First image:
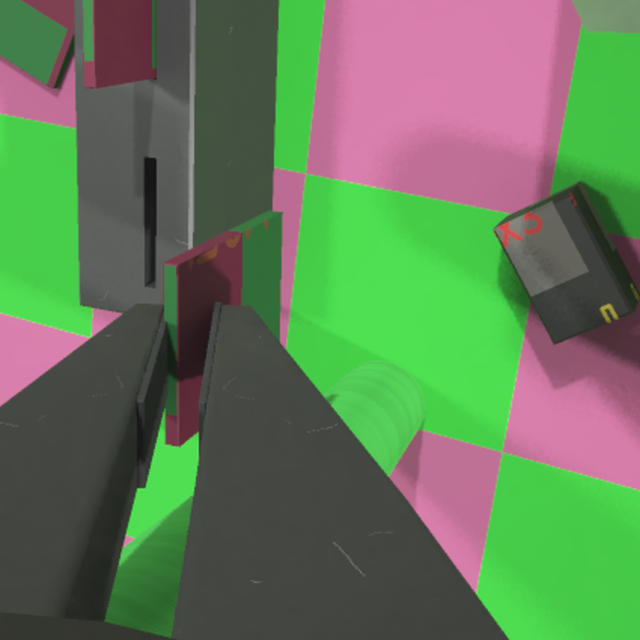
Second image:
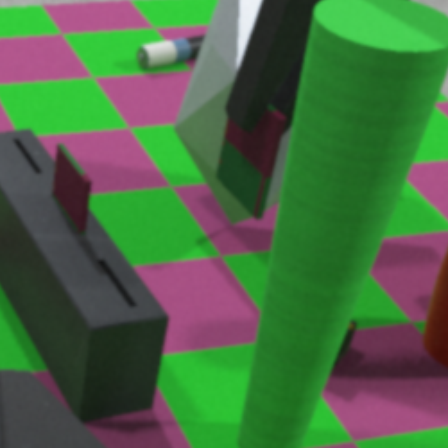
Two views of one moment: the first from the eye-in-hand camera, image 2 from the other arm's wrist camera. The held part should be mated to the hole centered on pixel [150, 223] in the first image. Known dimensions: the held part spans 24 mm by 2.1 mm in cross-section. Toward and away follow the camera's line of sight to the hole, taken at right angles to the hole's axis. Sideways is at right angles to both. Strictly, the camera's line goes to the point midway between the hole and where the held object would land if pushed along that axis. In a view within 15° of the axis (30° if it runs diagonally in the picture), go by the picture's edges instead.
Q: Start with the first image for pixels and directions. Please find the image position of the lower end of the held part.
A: (275, 289)
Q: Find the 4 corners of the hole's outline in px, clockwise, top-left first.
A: (144, 156), (156, 158), (156, 288), (144, 286)
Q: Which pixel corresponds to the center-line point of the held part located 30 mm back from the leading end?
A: (178, 352)
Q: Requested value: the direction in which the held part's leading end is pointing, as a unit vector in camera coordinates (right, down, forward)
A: [0.40, -0.24, 0.88]
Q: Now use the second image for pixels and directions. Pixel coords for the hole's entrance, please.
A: (116, 282)
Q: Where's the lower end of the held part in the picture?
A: (238, 198)
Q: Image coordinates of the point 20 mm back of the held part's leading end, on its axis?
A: (251, 137)
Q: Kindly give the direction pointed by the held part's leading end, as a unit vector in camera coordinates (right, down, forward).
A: [-0.04, 0.79, 0.62]
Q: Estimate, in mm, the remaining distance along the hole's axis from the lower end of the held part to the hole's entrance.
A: 24 mm
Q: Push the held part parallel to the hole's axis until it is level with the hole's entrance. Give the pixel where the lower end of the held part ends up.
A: (223, 265)
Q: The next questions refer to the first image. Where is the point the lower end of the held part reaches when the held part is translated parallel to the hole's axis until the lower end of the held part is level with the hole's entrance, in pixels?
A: (331, 251)
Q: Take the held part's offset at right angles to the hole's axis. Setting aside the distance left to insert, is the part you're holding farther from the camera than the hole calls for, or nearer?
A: Nearer
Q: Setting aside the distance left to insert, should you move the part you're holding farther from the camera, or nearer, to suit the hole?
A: Farther
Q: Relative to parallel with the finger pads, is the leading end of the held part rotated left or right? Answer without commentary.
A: Right
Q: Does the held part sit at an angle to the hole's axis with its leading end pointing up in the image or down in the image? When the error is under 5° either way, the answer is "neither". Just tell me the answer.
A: neither
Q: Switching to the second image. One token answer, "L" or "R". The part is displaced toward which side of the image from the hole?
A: R
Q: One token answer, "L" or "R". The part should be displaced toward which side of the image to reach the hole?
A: L
